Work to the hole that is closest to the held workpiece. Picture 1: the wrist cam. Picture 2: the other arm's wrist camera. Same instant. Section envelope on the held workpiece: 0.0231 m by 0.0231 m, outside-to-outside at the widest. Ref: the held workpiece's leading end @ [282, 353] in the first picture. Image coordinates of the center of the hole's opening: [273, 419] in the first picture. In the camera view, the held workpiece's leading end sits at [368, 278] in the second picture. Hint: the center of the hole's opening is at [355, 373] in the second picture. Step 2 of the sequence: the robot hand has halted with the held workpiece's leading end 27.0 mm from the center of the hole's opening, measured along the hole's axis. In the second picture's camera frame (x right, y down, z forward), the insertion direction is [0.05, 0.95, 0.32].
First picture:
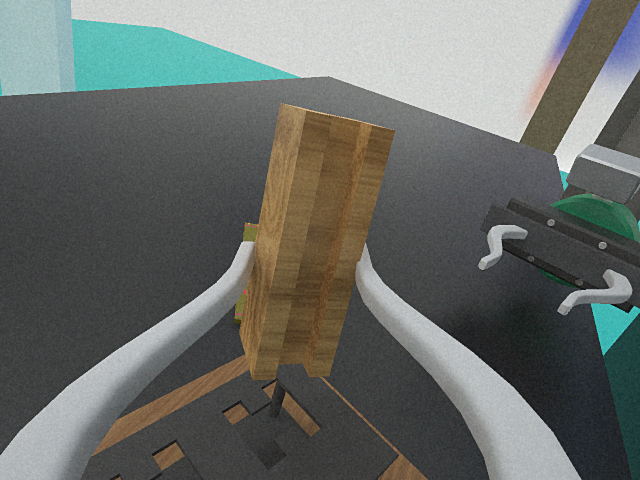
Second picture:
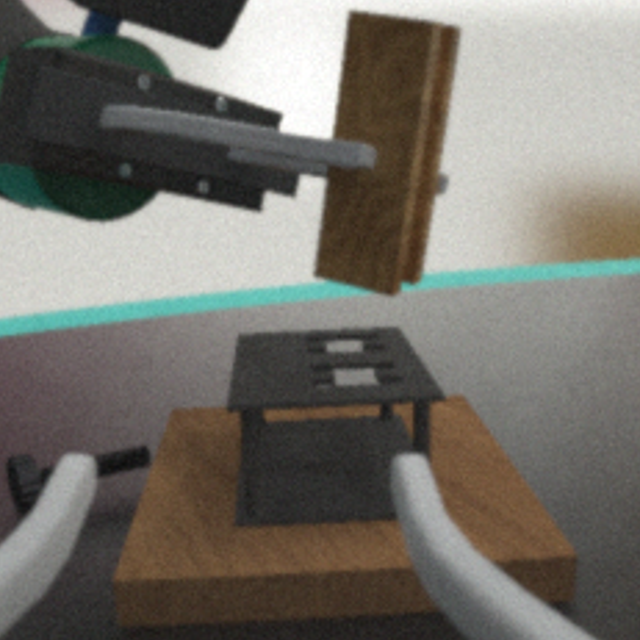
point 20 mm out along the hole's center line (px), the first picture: [285, 379]
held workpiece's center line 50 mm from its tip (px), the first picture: [316, 199]
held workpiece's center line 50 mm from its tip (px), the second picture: [395, 99]
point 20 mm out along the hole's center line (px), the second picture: [353, 303]
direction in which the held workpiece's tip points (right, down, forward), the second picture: [-0.11, 0.89, 0.44]
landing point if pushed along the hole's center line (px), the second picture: [371, 373]
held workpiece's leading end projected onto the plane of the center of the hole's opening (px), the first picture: [266, 408]
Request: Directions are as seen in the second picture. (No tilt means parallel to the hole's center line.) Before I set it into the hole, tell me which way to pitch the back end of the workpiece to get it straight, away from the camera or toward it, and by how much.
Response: Away from the camera by 7°
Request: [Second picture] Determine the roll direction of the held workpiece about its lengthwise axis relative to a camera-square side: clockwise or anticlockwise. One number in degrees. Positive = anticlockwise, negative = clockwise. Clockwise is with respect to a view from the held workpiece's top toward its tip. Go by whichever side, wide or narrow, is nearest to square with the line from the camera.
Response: -21
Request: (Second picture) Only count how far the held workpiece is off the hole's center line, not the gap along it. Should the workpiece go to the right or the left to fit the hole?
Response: It should go to the left.
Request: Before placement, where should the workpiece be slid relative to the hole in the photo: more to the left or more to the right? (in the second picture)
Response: It should be slid more to the left.
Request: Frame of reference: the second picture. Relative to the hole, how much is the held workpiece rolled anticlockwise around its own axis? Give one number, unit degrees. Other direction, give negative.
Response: -28
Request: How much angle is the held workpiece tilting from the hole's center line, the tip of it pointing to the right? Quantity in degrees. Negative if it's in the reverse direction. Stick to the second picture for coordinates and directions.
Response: -10
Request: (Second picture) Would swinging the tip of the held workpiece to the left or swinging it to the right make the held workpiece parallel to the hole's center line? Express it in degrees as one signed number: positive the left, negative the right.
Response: -10
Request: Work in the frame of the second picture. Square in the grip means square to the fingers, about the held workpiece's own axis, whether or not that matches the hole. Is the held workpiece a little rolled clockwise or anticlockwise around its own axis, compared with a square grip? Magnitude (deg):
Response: anticlockwise, 20°
